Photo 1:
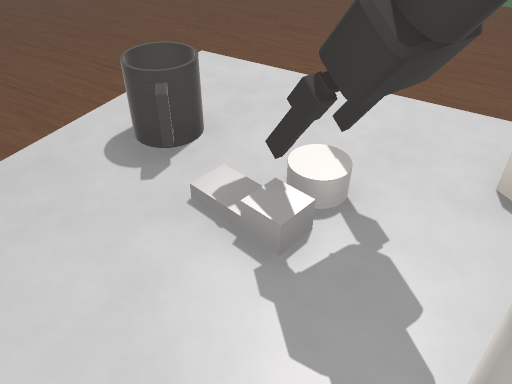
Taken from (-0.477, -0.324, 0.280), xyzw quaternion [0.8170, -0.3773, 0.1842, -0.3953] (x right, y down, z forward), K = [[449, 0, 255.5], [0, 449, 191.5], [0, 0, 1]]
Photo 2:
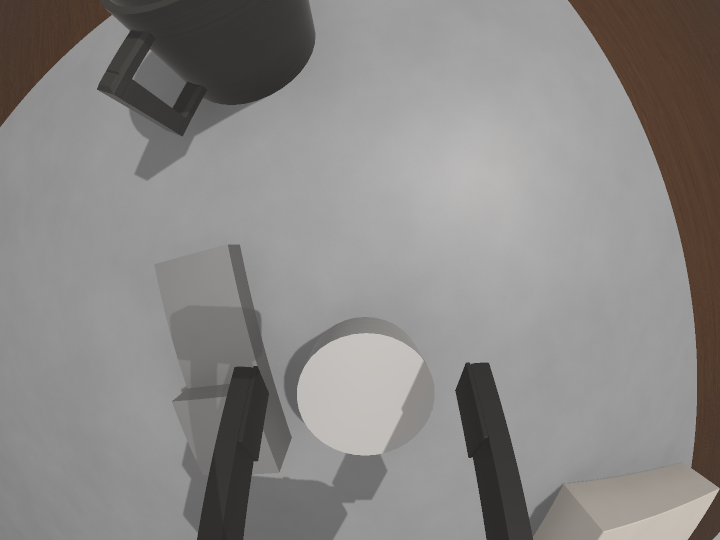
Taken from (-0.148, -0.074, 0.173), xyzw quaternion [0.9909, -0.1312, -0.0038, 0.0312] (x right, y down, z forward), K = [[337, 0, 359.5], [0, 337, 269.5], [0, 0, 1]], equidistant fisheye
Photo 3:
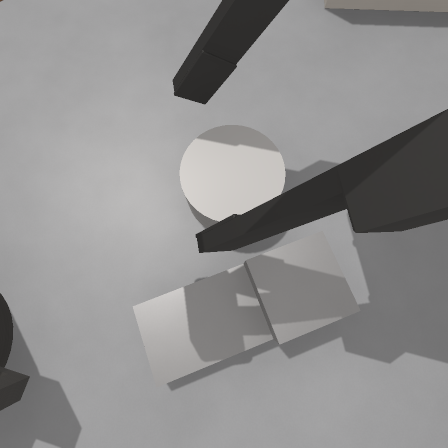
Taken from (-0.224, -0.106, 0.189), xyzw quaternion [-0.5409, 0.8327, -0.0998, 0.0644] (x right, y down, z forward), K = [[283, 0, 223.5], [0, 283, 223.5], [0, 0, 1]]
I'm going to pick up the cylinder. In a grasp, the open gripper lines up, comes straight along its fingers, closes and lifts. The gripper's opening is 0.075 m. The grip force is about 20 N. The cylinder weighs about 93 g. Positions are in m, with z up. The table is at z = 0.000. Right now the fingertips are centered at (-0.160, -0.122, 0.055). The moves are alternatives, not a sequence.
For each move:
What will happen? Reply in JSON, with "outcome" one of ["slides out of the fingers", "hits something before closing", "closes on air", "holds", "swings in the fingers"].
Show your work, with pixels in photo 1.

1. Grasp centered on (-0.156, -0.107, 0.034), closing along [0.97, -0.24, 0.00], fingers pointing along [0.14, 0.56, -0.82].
Open fingertips: (267, 159) and (324, 136)
Their height above the table: 0.034 m
Way in: clear.
The fingers overlap it by 0.007 m from their tips.
They meet a corner or a slope.
That's too steep for friction to hold.
Answer: {"outcome": "slides out of the fingers"}

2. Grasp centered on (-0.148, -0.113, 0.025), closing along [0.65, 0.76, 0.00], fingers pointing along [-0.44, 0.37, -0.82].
Open fingertips: (297, 134) and (315, 174)
Their height above the table: 0.025 m
Way in: a finger hits the cylinder at (333, 165).
Answer: {"outcome": "hits something before closing"}

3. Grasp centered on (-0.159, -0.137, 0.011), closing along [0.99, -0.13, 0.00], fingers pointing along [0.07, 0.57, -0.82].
Open fingertips: (291, 193) and (341, 163)
Their height above the table: 0.011 m
Way in: clear.
The fingers overlap it by 0.035 m from their tips.
Width at the pads: 0.061 m
Once gripped, the pads press on it head-on.
Weight: about 93 g
Center of mass: (318, 175)
The pads can hold that.
Answer: {"outcome": "holds"}

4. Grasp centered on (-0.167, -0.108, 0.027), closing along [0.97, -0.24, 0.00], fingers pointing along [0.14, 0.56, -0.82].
Open fingertips: (261, 170) and (319, 146)
Their height above the table: 0.027 m
Way in: a finger hits the cylinder at (331, 147).
Answer: {"outcome": "hits something before closing"}

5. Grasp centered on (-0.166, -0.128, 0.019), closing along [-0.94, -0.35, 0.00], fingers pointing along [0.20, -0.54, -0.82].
Open fingertips: (297, 193) and (316, 151)
Their height above the table: 0.019 m
Way in: a finger hits the stepped steel block at (273, 179).
Answer: {"outcome": "hits something before closing"}
